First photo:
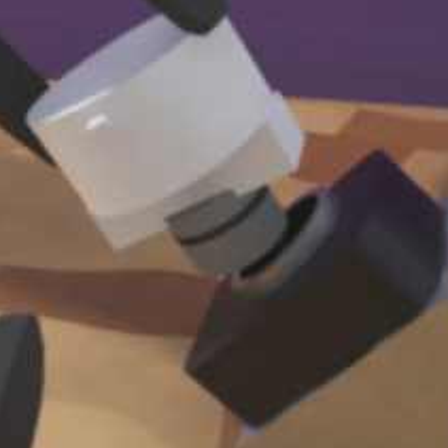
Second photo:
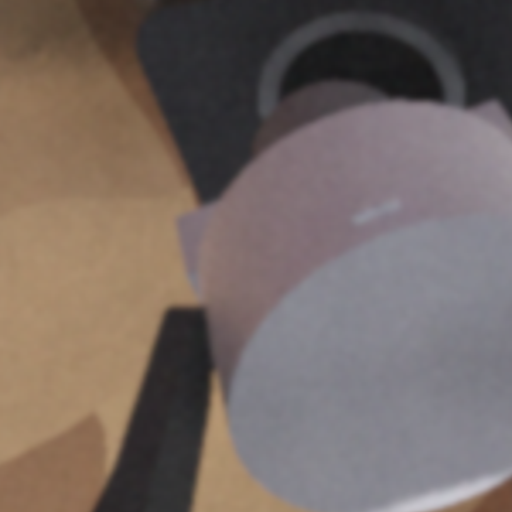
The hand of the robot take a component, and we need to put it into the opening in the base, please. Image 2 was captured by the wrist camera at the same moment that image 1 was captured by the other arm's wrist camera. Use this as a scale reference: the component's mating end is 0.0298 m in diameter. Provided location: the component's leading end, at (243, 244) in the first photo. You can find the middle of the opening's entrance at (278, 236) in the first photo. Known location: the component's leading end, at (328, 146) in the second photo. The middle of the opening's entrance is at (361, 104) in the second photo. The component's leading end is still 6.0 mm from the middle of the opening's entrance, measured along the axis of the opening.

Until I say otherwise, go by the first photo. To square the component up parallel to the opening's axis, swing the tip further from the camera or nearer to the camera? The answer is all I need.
Nearer
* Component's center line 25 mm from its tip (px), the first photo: (196, 173)
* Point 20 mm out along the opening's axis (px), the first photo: (227, 189)
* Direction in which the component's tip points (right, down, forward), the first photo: [0.50, 0.79, 0.36]
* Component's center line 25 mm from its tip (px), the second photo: (362, 224)
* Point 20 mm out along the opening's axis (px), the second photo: (357, 165)
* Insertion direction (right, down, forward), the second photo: [0.00, -0.59, 0.81]
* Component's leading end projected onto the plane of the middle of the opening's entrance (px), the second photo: (330, 129)
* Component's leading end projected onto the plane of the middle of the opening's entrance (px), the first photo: (258, 257)
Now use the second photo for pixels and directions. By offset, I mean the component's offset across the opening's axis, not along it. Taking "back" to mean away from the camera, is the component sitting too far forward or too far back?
too far back
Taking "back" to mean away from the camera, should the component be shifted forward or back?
forward
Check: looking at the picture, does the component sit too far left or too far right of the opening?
Too far left
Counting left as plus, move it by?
-5.6 mm
